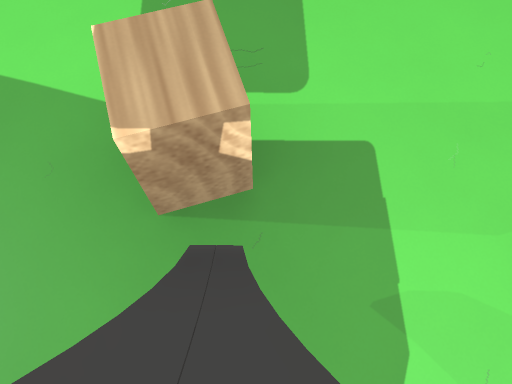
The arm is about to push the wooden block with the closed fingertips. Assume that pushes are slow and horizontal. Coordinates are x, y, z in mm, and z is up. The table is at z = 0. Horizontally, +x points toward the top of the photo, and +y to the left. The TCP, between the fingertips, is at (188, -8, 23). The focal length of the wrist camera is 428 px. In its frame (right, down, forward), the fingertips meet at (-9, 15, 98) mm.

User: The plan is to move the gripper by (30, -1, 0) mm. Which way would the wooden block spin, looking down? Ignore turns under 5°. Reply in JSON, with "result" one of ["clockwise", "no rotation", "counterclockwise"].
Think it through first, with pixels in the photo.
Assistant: The push goes from (217, 255) to (224, 141).
In the photo, it goes mostly up.
The center of mass is at (182, 117).
The push's line passes right of the center of mass.
Pushing up, right of the center of mass, turns it counterclockwise.
Answer: {"result": "counterclockwise"}
